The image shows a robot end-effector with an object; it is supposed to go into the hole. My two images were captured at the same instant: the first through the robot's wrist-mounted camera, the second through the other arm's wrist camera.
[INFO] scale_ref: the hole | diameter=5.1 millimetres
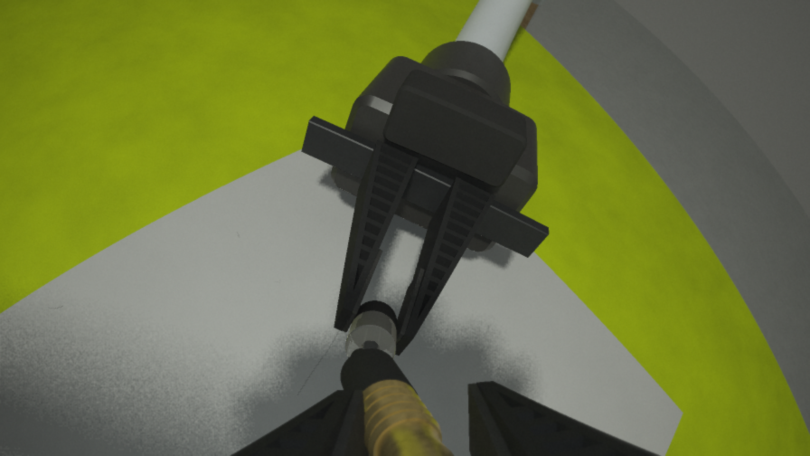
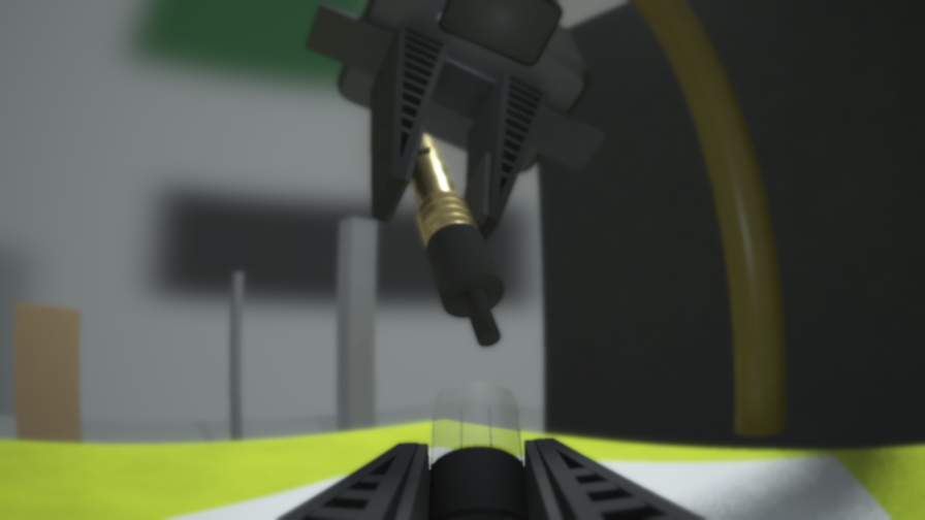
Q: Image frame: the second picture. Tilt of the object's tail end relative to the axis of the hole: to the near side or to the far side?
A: Near side
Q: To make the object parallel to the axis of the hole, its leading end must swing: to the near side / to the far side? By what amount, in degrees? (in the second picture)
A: 10° to the near side
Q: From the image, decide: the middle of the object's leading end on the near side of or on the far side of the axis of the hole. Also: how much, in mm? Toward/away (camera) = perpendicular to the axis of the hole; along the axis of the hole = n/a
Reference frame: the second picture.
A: 3 mm to the near side
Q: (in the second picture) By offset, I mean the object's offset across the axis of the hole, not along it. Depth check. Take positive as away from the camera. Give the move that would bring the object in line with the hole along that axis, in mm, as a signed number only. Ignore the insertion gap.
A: +3
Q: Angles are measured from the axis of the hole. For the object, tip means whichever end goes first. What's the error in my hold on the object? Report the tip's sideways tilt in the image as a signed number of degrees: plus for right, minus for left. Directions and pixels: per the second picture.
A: 14°
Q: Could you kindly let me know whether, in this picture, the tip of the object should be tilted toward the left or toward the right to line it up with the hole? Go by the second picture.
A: The tip should be tilted toward the left.
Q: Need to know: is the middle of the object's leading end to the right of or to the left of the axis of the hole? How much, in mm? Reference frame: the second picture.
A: 3 mm right
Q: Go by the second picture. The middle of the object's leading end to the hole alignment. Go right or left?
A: Left
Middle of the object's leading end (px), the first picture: (359, 356)
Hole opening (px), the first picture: (370, 348)
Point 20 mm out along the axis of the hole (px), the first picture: (364, 381)
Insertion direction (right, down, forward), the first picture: [-0.01, -0.14, 0.99]
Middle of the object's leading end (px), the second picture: (489, 339)
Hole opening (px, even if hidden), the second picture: (475, 407)
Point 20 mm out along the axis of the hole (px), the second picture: (472, 330)
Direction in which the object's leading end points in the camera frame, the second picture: [0.25, 0.67, -0.70]
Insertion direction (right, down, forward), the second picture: [0.01, 0.57, -0.82]
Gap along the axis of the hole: 14 mm
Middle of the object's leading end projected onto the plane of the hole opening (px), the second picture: (493, 396)
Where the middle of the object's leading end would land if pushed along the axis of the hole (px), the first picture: (364, 335)
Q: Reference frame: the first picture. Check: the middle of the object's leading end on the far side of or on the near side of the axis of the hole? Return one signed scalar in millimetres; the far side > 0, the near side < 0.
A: -4
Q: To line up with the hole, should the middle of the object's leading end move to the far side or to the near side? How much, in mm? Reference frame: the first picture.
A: 4 mm to the far side
